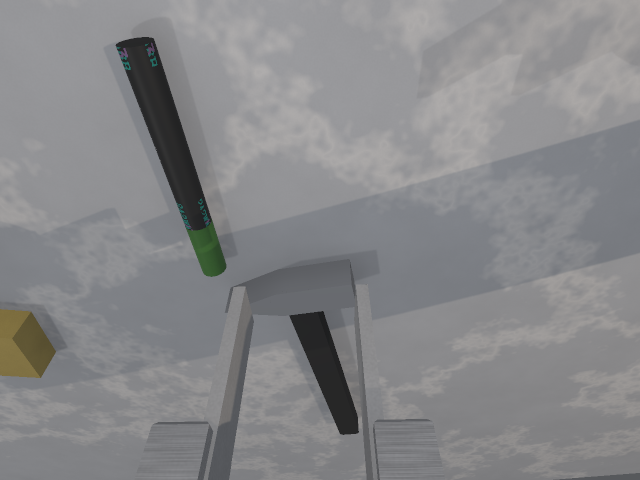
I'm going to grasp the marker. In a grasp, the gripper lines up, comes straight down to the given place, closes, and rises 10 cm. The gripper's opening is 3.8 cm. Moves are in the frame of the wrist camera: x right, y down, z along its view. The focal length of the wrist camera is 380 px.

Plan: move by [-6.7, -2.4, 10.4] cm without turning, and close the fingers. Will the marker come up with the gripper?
Yes.

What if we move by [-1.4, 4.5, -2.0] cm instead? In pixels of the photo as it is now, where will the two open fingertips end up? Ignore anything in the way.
[192, 460] and [314, 459]

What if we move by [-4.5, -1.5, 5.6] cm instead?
[182, 257] and [256, 255]

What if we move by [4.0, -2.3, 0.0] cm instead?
[360, 241] and [466, 239]

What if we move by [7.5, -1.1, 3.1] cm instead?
[431, 268] and [517, 266]
